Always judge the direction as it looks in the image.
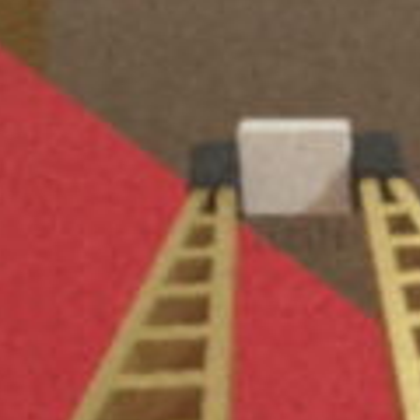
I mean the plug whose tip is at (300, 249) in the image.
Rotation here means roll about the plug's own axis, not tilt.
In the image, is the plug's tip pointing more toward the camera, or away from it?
Away

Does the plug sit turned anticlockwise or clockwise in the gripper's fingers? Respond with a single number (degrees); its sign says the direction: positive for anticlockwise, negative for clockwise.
-9
